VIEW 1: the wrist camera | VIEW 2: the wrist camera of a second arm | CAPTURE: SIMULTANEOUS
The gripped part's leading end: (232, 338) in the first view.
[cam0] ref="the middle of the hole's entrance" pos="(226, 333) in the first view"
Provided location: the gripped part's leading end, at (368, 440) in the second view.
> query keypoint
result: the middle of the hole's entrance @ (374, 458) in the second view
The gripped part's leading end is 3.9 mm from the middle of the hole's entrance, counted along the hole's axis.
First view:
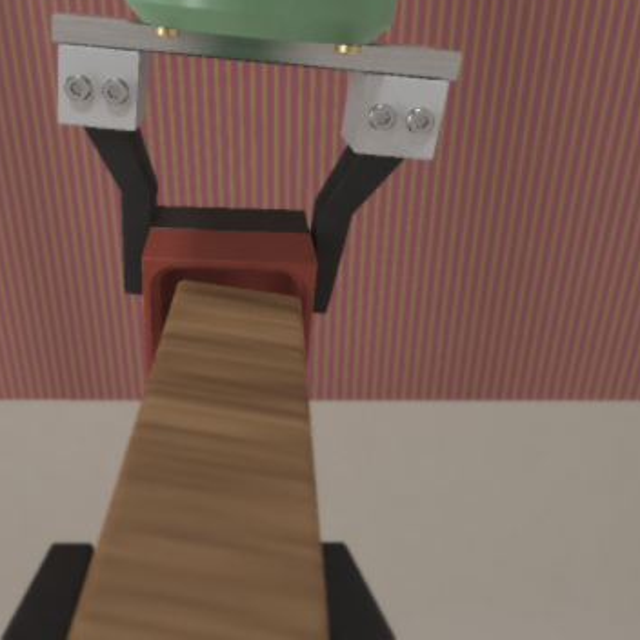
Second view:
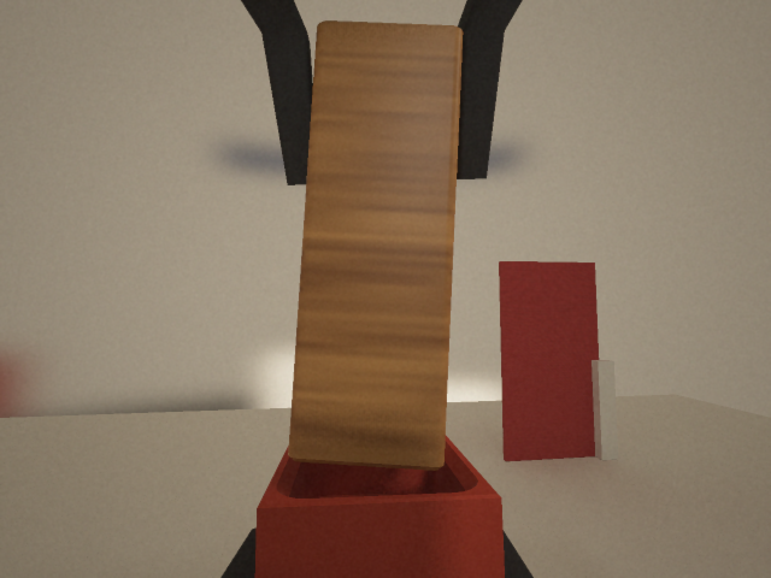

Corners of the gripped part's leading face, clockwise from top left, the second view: (317, 418), (424, 425), (439, 470), (292, 461)
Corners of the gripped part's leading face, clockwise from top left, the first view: (182, 281), (297, 298), (279, 392), (172, 375)

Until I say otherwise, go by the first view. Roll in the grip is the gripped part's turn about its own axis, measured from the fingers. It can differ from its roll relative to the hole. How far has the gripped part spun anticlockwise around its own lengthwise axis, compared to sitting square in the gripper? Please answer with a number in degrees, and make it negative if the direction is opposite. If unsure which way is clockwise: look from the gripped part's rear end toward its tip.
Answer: -6
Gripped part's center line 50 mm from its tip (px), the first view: (208, 551)

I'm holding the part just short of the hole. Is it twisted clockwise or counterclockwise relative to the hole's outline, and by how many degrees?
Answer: Clockwise, 5 degrees.

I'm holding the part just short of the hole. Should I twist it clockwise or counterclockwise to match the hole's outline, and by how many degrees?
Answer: Counterclockwise, 5 degrees.
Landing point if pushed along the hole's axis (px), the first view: (232, 327)

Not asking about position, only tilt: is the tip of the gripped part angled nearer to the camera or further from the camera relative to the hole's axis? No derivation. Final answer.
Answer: Further

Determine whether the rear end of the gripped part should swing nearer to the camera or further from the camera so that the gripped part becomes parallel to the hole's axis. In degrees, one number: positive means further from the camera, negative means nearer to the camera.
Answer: +3
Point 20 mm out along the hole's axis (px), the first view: (225, 398)
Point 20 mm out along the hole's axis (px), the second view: (373, 355)

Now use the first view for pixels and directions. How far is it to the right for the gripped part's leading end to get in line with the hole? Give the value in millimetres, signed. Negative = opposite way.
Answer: -1
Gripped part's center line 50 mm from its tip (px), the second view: (382, 188)

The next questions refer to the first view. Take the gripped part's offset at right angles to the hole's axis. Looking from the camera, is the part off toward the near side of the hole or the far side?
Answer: Near side

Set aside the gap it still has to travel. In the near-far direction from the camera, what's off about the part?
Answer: It's too near the camera.
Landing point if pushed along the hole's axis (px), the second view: (368, 461)

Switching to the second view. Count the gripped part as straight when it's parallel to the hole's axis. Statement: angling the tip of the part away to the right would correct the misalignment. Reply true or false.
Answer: true

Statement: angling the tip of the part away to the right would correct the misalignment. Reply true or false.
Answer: true
